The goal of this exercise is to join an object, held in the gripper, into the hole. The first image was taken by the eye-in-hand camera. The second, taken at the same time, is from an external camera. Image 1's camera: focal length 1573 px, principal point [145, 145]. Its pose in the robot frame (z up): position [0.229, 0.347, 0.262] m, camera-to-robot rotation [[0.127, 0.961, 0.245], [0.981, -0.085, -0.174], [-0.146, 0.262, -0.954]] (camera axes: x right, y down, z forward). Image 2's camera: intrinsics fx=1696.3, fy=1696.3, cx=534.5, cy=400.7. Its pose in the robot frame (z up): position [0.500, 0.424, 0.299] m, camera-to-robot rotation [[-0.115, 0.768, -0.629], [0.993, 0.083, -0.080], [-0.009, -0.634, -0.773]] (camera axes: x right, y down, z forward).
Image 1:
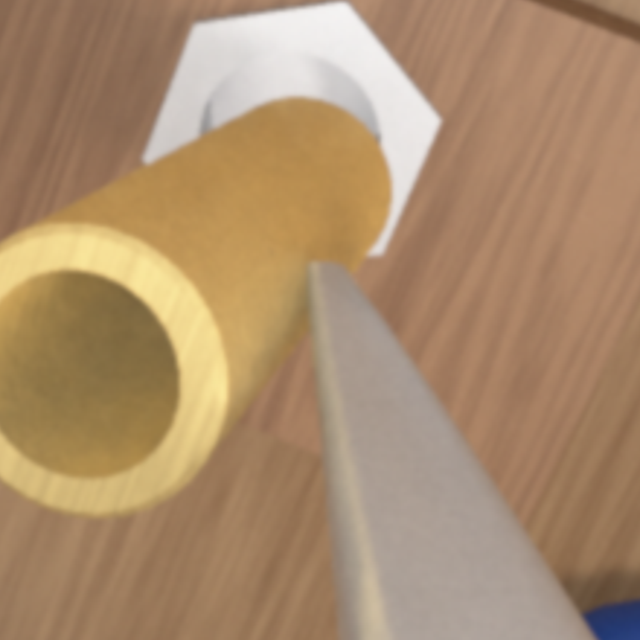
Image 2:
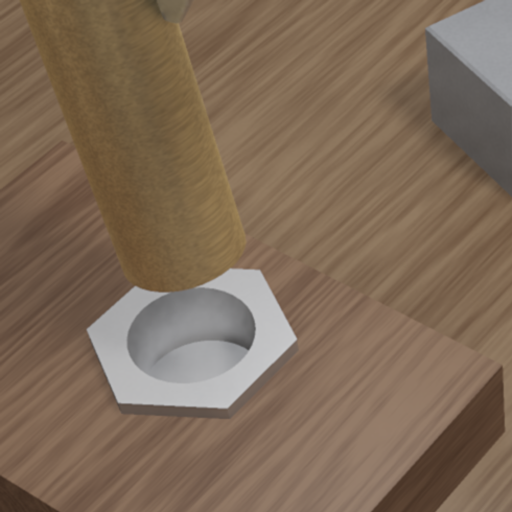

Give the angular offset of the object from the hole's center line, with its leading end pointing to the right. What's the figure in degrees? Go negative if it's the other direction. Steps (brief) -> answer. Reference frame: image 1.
Leading end at [299, 188]
50 mm back along its center line: [190, 279]
If it were straight, that would be at [271, 339]
The difference has a component of 91.3 px to the left
At about 10.45 px/mm, that's 91.3 / 10.45 = 8.7 mm
Its rear end leans asin(8.7 / 50) = 10° that way, so its leading end points to the right
Answer: 10
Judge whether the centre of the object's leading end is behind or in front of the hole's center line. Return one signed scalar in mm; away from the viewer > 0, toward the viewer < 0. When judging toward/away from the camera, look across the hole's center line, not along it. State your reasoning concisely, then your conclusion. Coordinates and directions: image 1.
Image 1: leading end at [299, 188], hole at [289, 140]
Image 2: leading end at [184, 252], hole at [191, 334]
Let g be the gap along the axis, d the offset away from image 1's camera, and s the offset to the right in image 1
s ≈ 2.6 mm
In image 1 it looks 5.7 mm out along the axis: 0.27 g + 0.96 d - 0.02 s = 5.7
In image 2 it looks 15.2 mm out along the axis: 0.68 g - 0.55 d - 0.48 s = 15.2
Solving: g = 23.7 mm, d = -0.7 mm
Answer: -0.7
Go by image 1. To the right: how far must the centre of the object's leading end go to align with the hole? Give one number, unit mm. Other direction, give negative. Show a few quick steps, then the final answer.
Leading end at [299, 188], hole at [289, 140]
Gap along the axis ≈ 23.6 mm
Pushed straight in, it lands at [308, 140]
Its miss has a component of 18.7 px to the right
Scale that way ≈ 7.15 px/mm
Offset = 18.7 / 7.15 = 2.6 mm
Answer: -2.6
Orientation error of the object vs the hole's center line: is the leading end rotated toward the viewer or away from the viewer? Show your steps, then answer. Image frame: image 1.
Leading end at [299, 188]
50 mm back along its center line: [190, 279]
If it were straight, that would be at [271, 339]
The difference has a component of 38.1 px toward the viewer
At about 9.71 px/mm, that's 38.1 / 9.71 = 3.9 mm
Its rear end leans asin(3.9 / 50) = 4° that way, so its leading end points away from the viewer
Answer: away
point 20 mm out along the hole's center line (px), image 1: [280, 180]
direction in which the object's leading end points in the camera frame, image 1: [0.30, -0.15, 0.94]
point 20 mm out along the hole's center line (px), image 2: [174, 264]
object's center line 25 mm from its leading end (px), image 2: [145, 141]
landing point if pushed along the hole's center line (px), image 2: [204, 336]
